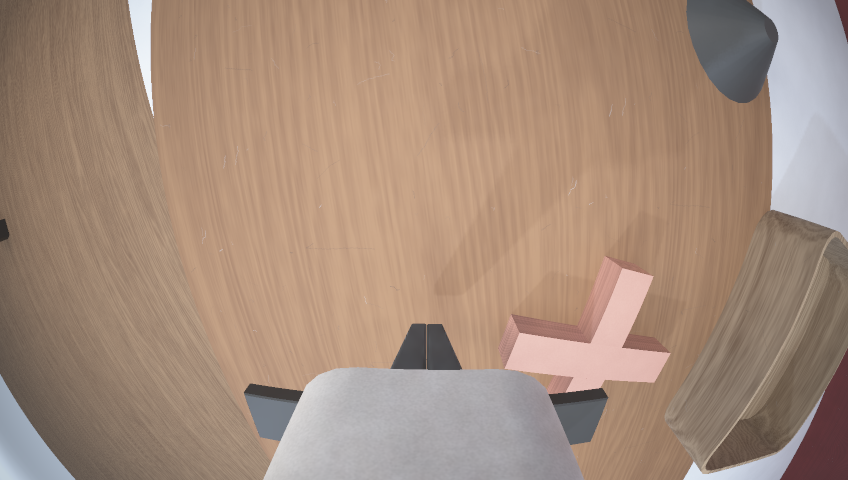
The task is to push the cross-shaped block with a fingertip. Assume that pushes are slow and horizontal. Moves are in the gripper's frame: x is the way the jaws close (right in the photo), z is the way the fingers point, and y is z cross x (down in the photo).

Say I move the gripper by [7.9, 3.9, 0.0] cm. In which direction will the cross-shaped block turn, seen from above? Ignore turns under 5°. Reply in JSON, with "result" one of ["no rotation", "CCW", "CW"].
{"result": "CCW"}

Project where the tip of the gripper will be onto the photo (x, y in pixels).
[571, 385]

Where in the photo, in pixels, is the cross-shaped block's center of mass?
[591, 353]

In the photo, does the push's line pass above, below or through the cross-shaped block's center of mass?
Below it

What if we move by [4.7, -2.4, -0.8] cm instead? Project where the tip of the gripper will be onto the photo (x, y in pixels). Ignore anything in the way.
[539, 286]
